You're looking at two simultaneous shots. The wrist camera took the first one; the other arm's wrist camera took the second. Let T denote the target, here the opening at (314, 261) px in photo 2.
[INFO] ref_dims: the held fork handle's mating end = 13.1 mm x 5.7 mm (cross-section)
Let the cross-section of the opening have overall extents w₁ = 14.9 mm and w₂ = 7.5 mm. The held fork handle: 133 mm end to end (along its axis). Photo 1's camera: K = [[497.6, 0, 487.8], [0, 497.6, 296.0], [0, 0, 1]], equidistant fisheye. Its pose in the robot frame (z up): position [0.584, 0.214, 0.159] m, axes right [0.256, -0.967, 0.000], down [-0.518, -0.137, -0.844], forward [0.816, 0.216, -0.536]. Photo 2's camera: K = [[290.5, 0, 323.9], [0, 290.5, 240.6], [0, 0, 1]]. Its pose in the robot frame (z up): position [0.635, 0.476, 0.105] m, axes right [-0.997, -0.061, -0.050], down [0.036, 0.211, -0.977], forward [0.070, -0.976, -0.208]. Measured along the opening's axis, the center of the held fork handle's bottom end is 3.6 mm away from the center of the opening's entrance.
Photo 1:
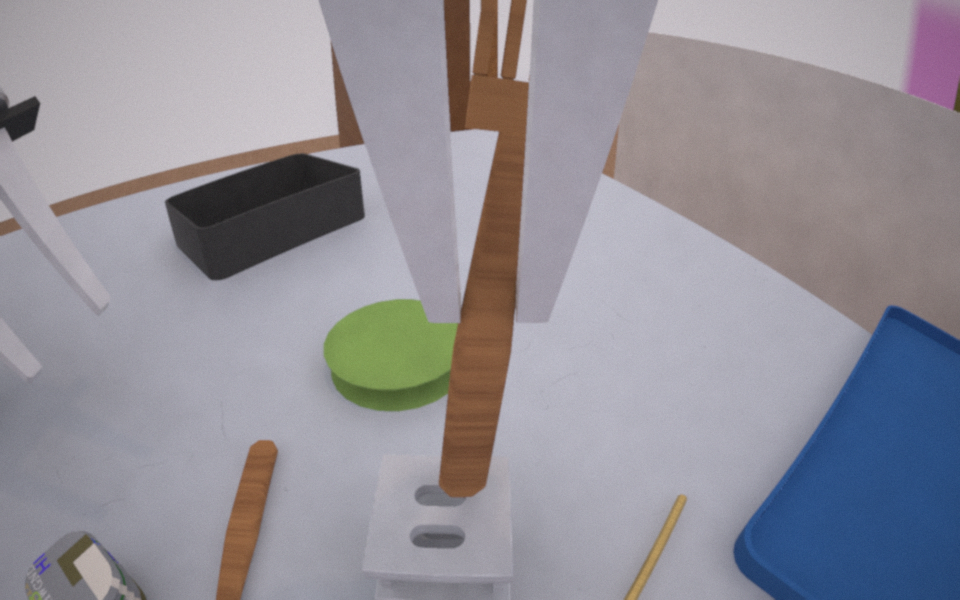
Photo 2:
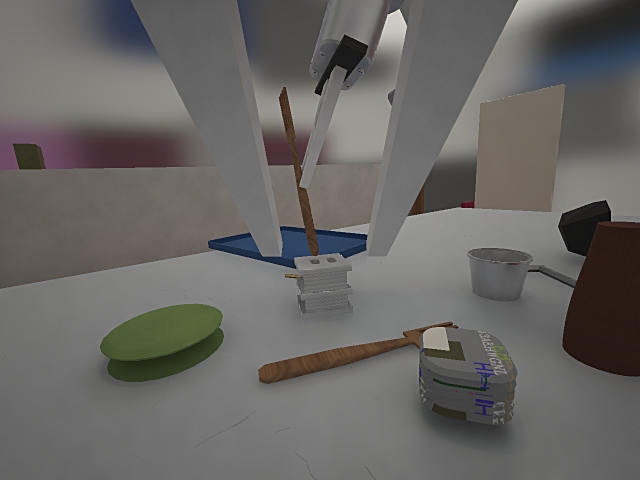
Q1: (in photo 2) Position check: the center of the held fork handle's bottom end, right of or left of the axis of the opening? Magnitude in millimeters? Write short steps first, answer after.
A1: Leading end at (315, 255), opening at (314, 261)
Gap along the axis ≈ 3.6 mm
Pushed straight in, it lands at (315, 259)
Its miss has a component of 0.6 px right
Scale that way ≈ 1.21 px/mm
Offset = 0.6 / 1.21 = 0.5 mm
=> Right, 0.5 mm

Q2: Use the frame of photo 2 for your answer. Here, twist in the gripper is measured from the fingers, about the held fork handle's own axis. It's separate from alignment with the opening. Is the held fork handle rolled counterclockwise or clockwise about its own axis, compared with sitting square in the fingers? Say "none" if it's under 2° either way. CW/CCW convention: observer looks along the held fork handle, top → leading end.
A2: Counterclockwise

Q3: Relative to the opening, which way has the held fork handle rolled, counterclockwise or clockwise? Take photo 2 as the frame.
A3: Counterclockwise

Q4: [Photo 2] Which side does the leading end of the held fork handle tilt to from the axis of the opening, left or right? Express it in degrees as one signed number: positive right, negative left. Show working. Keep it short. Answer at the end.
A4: Leading end at (315, 255)
50 mm back along its center line: (303, 196)
If it were straight, that would be at (311, 194)
The difference has a component of 8.7 px left
At about 1.24 px/mm, that's 8.7 / 1.24 = 7.0 mm
Its top leans asin(7.0 / 50) = 8° that way, so its leading end points right
=> 8

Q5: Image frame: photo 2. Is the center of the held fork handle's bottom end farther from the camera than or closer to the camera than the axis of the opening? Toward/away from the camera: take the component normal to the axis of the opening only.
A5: Farther

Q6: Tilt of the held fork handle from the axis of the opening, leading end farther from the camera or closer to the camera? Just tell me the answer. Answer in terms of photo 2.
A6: Closer
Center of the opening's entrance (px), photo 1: (440, 495)
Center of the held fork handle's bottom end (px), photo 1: (461, 492)
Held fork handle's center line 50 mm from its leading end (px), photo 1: (483, 339)
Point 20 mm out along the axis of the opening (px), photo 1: (435, 451)
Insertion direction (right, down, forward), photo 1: [0.00, 0.84, 0.54]
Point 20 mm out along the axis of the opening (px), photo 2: (313, 237)
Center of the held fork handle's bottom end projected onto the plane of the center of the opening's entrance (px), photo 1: (461, 499)

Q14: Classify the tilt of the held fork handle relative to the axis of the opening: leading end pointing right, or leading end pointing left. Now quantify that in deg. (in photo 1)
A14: Left, 8°

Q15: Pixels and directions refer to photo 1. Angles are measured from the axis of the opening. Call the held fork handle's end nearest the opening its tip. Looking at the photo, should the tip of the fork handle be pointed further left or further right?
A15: It should be pointed further right.
